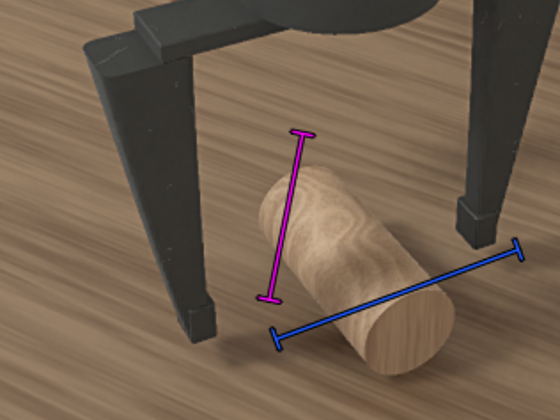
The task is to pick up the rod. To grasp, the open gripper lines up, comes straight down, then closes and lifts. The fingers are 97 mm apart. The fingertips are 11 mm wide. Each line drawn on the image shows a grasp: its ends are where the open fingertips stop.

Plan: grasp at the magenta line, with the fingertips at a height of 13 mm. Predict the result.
A finger catches its edge, and pushes it aside.
